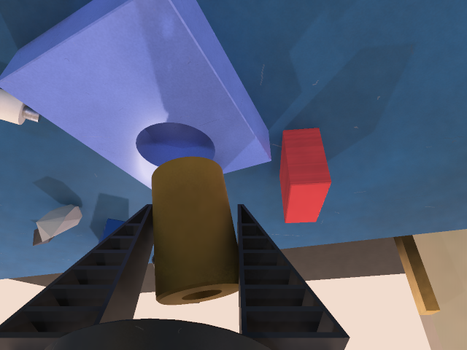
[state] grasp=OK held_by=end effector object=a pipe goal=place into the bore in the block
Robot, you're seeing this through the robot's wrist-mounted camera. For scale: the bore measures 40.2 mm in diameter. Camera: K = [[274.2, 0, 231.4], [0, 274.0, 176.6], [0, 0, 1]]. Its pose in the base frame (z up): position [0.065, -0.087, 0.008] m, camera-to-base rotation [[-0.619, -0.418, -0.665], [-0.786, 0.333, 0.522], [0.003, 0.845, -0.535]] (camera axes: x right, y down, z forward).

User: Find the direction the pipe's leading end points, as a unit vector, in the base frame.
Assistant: [0.12, 0.14, -0.98]
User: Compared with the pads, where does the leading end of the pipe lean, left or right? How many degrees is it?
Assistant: Left, 11 degrees
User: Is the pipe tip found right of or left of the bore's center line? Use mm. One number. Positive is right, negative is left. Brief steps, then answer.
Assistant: Leading end at [188, 177], bore at [176, 149]
Gap along the axis ≈ 7.6 mm
Pushed straight in, it lands at [189, 166]
Its miss has a component of 14.6 px right
Scale that way ≈ 1.88 px/mm
Offset = 14.6 / 1.88 = 7.8 mm
=> 7.8
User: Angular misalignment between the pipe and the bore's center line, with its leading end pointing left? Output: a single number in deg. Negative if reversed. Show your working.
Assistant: Leading end at [188, 177]
50 mm back along its center line: [199, 270]
If it were straight, that would be at [178, 271]
The difference has a component of 19.8 px right
At about 2.22 px/mm, that's 19.8 / 2.22 = 8.9 mm
Its back end leans asin(8.9 / 50) = 10° that way, so its leading end points left
=> 10
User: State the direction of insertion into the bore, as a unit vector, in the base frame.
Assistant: [0.00, 0.00, -1.00]
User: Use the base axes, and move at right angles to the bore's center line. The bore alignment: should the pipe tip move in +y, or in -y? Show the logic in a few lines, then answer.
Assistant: Move right ≈ -7.8 mm, along [-0.77, -0.64, 0.00]
Move away from the camera ≈ -14.1 mm, along [-0.64, 0.77, 0.00]
y: -7.8 × -0.64 + -14.1 × 0.77 = -5.9 mm
=> -y
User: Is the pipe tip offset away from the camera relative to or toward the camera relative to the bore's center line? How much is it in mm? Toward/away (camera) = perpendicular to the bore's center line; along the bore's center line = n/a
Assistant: Away, 14.1 mm
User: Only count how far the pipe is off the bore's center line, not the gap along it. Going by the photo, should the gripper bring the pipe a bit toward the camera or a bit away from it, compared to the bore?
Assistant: A bit toward the camera, 14.1 mm.
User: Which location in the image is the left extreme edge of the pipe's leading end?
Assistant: [151, 179]
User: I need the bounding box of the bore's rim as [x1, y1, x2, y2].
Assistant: [135, 122, 214, 171]
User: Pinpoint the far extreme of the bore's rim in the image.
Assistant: [174, 170]
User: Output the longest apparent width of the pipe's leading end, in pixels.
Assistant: 72 px
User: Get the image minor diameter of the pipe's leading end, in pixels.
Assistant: 38 px
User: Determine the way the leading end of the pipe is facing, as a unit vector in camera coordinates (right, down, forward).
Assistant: [-0.18, -0.83, 0.52]
